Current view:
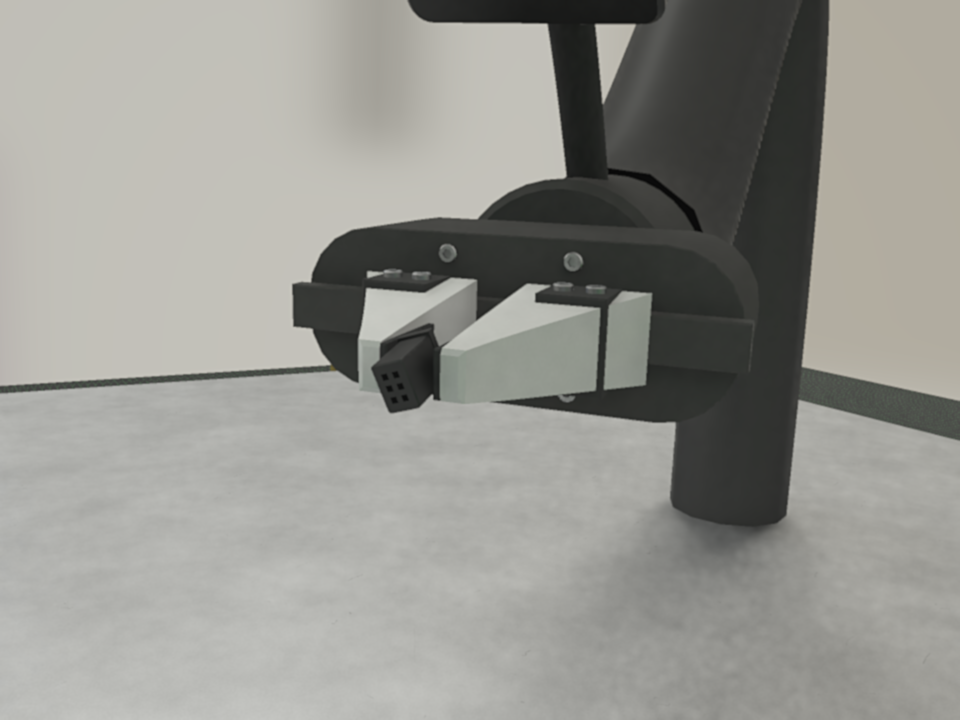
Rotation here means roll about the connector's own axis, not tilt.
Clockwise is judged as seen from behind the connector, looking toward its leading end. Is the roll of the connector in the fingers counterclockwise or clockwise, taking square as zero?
clockwise
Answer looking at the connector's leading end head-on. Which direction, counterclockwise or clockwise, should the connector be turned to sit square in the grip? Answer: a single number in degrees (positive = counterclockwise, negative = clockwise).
-18.5
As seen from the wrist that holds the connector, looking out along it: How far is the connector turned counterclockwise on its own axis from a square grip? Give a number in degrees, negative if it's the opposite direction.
-18.5
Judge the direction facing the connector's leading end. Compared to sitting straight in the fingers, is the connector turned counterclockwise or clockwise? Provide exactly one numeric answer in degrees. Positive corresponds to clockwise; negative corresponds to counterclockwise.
-18.5
